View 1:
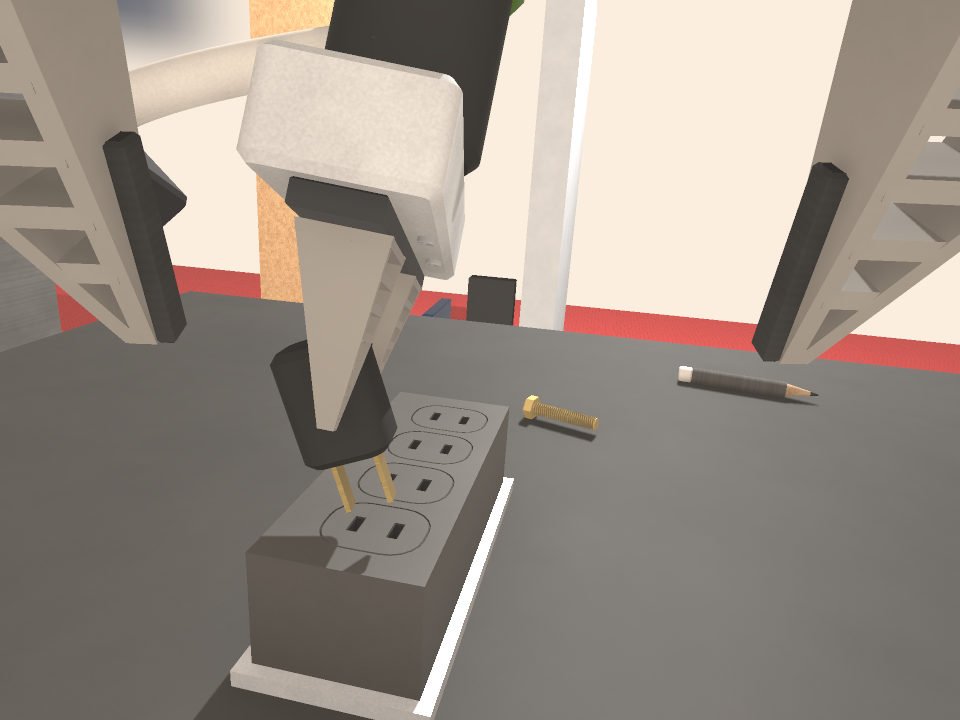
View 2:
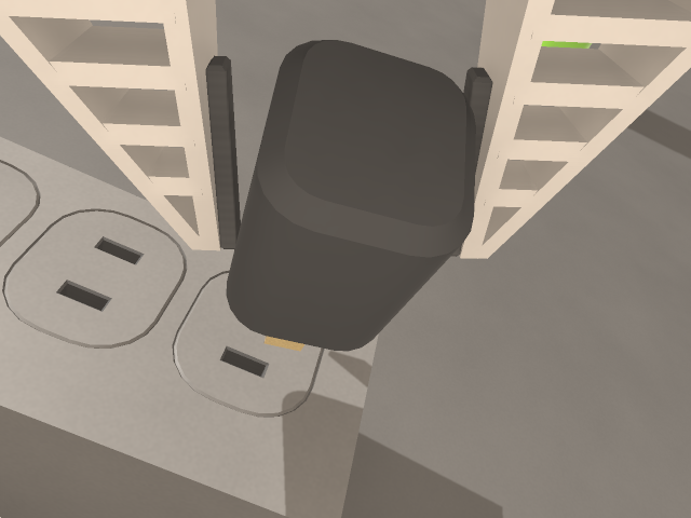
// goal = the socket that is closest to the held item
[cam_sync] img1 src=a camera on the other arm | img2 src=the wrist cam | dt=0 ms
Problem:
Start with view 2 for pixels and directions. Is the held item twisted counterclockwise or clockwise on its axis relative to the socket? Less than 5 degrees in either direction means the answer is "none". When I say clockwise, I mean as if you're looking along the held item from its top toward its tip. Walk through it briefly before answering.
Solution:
Across its tip, its midline runs from x=271, y=306 to x=306, y=313
Matched to the socket, that would run from x=272, y=303 to x=305, y=316
So it's rolled about 11° counterclockwise
Final answer: counterclockwise

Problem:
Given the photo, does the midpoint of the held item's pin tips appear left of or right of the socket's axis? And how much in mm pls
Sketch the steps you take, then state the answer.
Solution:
Tip at x=288, y=309, socket at x=255, y=336
Gap along the axis ≈ 9.9 mm
Pushed straight in, it lands at x=272, y=343
Its miss has a component of 17.9 px right
Scale that way ≈ 5.44 px/mm
Offset = 17.9 / 5.44 = 3.3 mm
Final answer: right, 3.3 mm

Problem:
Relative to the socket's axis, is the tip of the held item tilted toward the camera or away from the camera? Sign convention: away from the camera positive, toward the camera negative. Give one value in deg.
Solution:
20

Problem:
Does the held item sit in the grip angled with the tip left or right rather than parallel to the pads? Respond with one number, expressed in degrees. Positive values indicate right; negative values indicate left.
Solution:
-13

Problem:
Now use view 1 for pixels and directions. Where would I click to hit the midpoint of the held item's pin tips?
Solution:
x=372, y=503

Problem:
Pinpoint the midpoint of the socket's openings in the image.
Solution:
x=375, y=527

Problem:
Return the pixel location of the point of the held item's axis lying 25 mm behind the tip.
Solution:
x=345, y=425

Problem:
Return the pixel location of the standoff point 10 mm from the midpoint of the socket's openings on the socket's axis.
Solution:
x=376, y=498

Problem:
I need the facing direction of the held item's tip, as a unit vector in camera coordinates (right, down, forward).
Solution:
[0.26, 0.94, 0.21]

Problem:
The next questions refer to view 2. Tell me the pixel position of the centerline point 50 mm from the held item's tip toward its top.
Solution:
x=380, y=131

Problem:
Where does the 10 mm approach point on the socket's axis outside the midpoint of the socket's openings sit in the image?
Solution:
x=271, y=301

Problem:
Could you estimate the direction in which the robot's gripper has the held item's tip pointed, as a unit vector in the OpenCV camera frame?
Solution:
[-0.27, 0.44, 0.86]

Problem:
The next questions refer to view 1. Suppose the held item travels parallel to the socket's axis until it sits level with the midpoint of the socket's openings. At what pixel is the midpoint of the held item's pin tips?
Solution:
x=371, y=533

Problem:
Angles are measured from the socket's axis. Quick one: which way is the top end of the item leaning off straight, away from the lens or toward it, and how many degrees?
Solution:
Away from the lens, 8°

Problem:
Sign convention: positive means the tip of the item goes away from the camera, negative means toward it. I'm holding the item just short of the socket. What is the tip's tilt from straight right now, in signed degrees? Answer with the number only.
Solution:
-8
